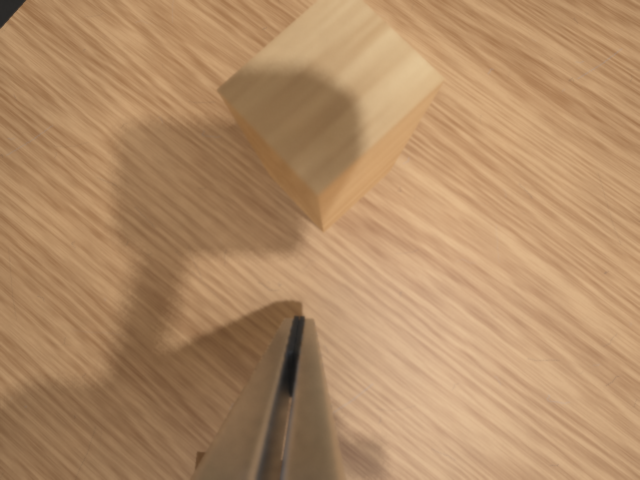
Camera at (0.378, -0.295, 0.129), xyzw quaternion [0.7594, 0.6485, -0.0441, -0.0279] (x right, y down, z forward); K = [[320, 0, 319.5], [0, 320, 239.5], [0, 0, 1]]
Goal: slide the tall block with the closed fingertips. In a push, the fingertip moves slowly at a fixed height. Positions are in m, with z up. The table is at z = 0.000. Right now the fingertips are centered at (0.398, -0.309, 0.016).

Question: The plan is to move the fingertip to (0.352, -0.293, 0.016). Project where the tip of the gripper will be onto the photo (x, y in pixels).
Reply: (324, 201)

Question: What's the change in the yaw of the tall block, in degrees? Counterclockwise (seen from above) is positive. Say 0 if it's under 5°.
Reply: 0

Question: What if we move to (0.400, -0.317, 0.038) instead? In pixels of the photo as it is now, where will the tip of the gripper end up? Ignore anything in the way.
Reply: (265, 364)
